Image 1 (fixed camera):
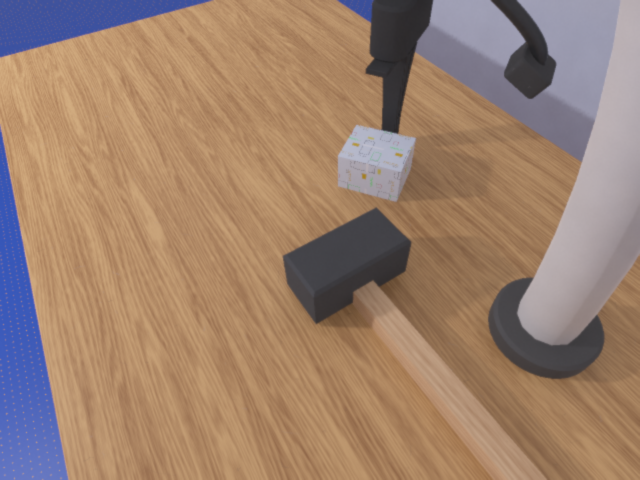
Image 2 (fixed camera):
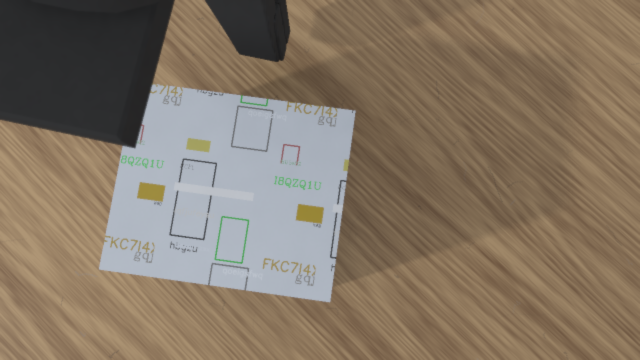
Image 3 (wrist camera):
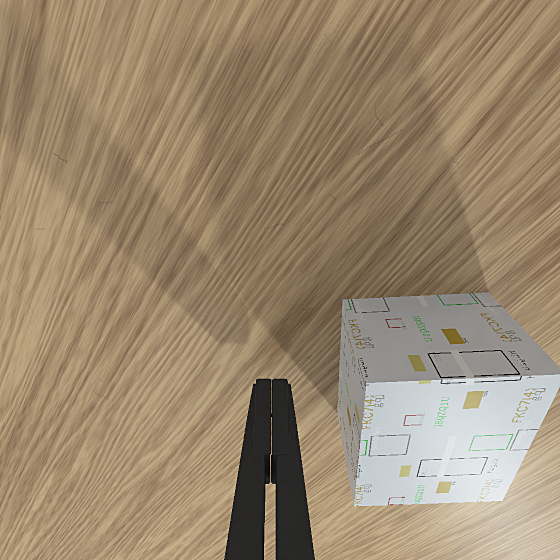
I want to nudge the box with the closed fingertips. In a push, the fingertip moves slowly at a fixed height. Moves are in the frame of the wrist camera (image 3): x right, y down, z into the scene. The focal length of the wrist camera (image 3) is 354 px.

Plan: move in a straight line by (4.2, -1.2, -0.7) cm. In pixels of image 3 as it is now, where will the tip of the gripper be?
(370, 370)

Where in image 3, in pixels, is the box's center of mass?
(421, 399)

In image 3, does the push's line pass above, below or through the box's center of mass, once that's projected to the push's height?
Above it

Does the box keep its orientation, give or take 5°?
No.
